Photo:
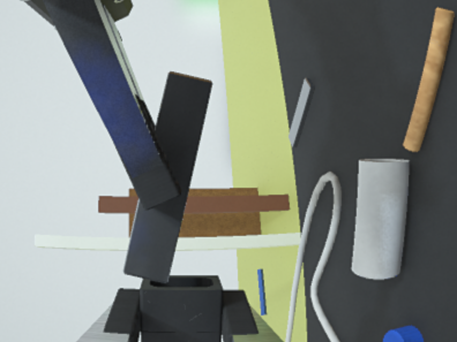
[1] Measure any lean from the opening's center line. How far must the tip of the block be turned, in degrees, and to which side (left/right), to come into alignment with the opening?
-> 12 degrees, right

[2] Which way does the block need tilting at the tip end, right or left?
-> Right

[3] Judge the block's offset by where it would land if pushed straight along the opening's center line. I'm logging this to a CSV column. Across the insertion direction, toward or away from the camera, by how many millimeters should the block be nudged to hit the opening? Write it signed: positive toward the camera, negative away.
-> -10

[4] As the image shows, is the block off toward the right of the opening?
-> No

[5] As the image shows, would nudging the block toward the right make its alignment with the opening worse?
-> No

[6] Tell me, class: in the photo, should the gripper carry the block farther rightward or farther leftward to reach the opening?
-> It should carry it farther rightward.
